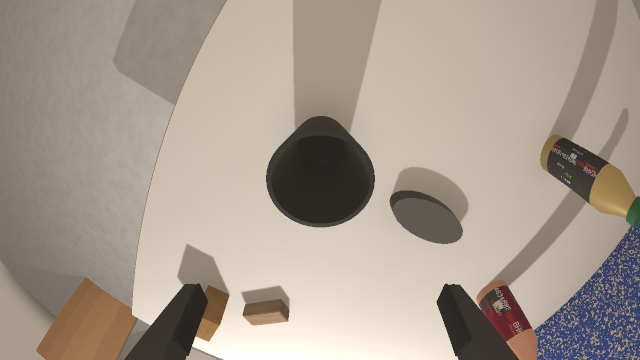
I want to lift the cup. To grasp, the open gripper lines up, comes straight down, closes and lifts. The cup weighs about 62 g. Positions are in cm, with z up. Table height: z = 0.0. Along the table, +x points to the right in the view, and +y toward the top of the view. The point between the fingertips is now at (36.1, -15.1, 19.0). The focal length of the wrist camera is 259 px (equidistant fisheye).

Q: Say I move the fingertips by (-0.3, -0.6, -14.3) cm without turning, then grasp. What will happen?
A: It's held firmly, and lifts cleanly.
